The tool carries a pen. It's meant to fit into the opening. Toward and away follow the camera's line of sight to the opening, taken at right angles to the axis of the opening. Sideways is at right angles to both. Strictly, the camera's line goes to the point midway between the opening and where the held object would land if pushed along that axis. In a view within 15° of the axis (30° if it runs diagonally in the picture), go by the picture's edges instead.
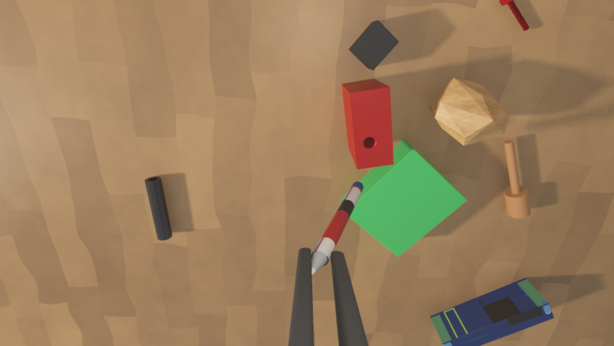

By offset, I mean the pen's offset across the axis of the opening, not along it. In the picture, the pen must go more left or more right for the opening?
More right
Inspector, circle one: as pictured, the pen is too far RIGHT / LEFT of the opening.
Left
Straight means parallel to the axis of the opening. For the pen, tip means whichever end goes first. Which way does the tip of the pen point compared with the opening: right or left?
Right
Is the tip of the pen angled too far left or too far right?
Too far right
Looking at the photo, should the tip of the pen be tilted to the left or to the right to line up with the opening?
To the left.
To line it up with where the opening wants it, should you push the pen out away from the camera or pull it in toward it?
Pull in
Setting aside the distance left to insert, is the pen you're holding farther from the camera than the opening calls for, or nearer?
Farther
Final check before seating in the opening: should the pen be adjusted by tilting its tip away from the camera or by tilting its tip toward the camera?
It should be adjusted by tilting its tip 12° toward the camera.
